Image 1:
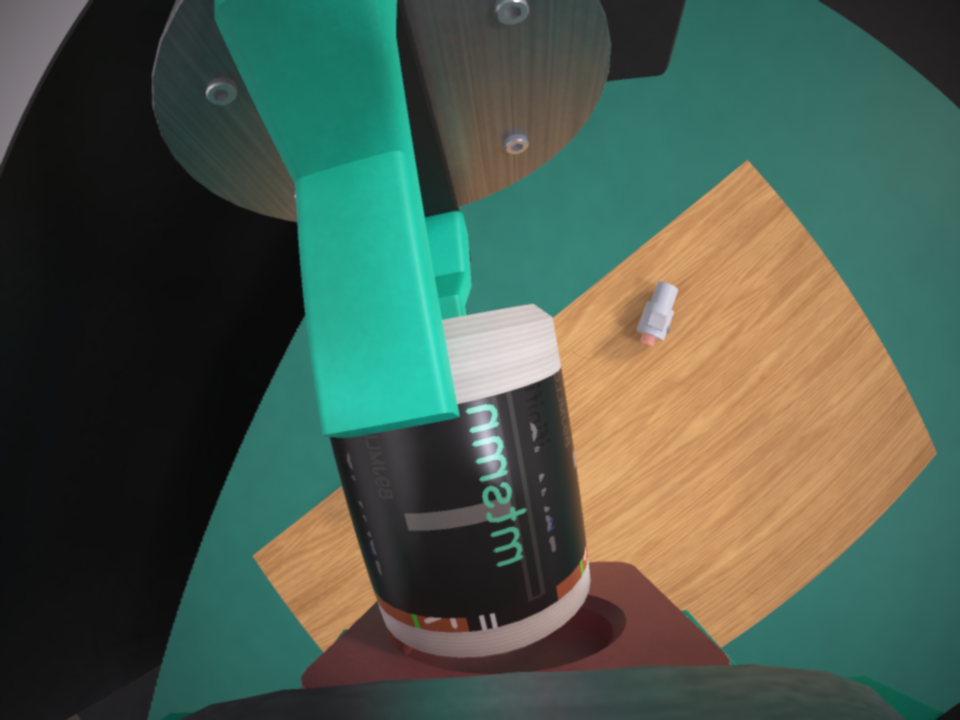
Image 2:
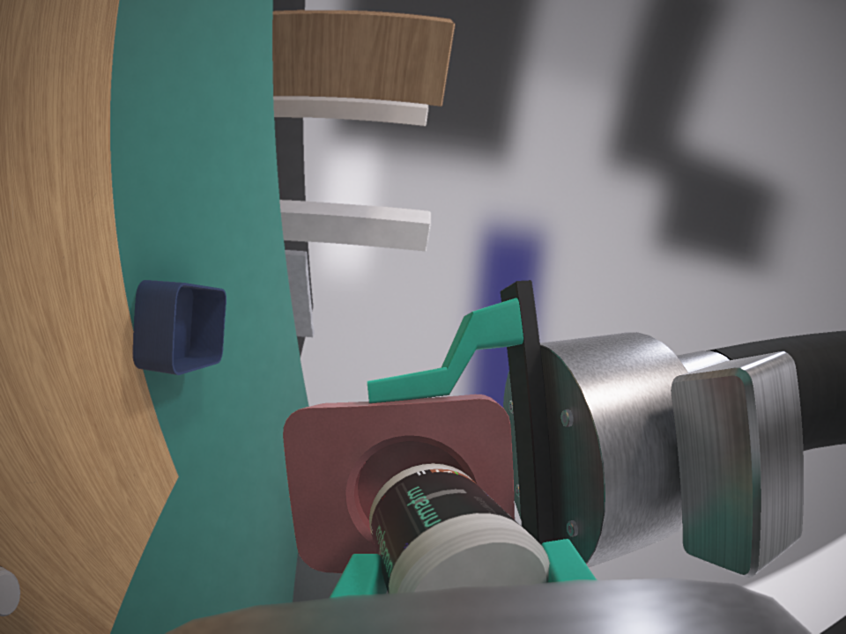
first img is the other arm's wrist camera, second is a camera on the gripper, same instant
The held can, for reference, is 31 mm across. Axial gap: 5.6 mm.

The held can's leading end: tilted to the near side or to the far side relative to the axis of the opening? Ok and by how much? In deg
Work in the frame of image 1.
17° to the far side
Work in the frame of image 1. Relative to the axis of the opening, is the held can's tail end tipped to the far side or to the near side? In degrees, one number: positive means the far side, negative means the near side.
-17
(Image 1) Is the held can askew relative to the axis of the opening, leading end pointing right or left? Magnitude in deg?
7° right
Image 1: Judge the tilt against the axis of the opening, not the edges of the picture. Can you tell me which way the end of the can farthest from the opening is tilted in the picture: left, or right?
Left
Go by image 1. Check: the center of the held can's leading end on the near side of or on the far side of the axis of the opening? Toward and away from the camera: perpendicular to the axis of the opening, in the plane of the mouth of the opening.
near side
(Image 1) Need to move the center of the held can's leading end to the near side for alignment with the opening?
no
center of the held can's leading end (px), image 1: (487, 598)
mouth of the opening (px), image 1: (506, 622)
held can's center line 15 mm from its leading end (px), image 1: (467, 511)
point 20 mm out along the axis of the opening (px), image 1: (500, 502)
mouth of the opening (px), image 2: (411, 499)
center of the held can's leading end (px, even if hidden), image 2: (425, 514)
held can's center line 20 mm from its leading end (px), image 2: (447, 550)
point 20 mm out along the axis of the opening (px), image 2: (403, 525)
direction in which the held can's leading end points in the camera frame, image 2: [-0.24, 0.03, 0.97]
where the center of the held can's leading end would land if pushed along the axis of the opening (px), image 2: (427, 507)
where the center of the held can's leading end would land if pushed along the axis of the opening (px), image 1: (488, 632)
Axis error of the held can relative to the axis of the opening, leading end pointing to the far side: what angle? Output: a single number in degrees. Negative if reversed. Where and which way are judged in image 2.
-1
